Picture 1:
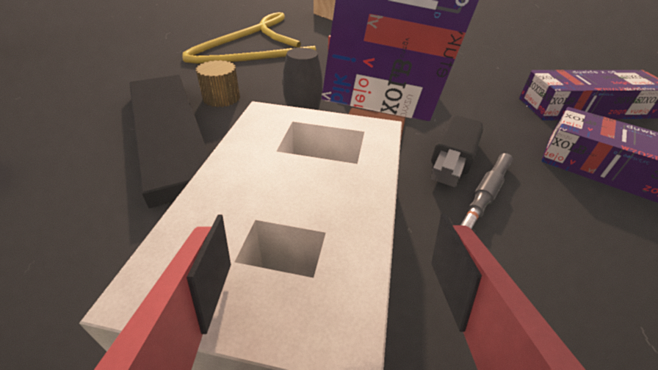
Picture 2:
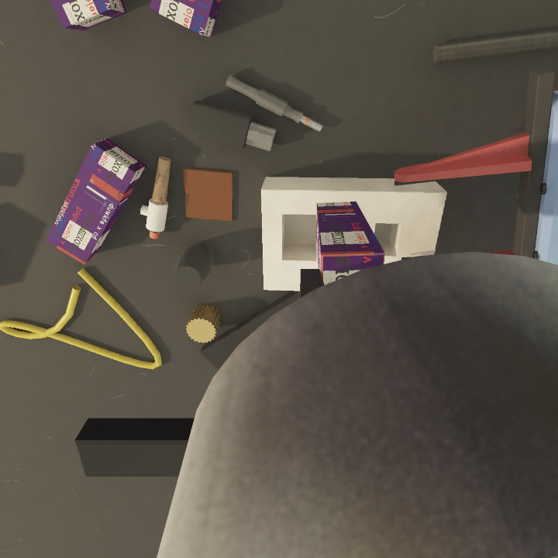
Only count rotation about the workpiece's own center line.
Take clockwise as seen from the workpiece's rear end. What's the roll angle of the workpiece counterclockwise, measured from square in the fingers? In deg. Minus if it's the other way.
3

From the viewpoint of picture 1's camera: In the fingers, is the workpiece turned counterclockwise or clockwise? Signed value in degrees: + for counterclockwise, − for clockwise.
3
